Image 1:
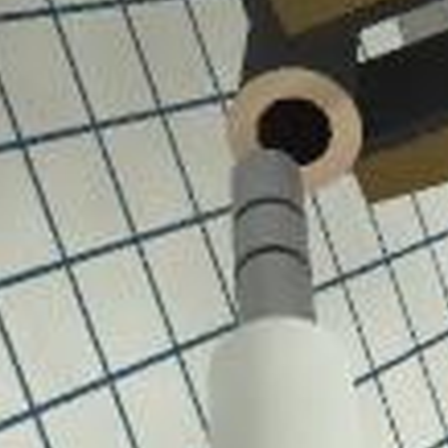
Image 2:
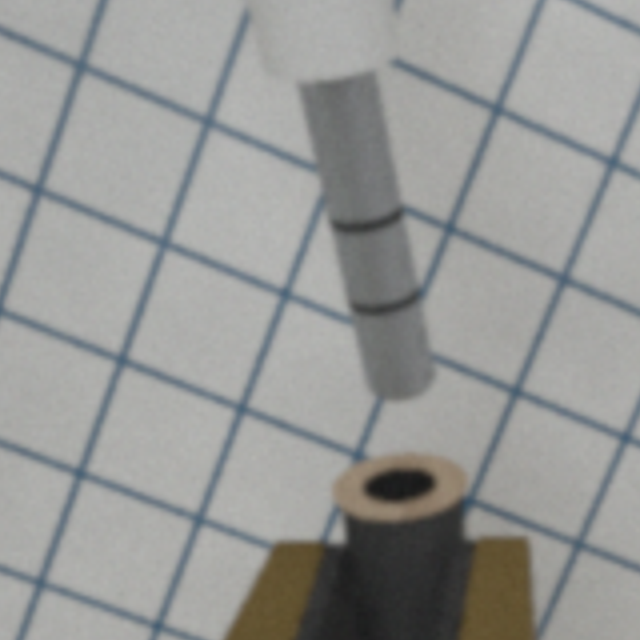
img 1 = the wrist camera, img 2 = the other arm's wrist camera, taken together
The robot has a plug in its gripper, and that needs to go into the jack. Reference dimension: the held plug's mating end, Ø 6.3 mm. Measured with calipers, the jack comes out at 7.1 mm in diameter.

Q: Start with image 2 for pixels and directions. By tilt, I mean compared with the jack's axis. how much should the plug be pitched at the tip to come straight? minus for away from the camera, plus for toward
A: +3°
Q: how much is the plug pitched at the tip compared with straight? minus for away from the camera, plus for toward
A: -3°
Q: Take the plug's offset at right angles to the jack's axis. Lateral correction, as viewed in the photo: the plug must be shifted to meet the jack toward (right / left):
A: Left
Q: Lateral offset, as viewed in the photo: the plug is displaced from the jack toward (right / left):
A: Right
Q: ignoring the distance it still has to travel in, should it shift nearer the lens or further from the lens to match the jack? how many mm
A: nearer the lens, 1.6 mm
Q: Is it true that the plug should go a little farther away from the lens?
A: No
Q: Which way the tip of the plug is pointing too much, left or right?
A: It points too much to the right.
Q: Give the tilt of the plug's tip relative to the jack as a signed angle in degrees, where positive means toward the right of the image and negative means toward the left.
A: +5°
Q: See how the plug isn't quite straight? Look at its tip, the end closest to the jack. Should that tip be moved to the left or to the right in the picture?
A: Left
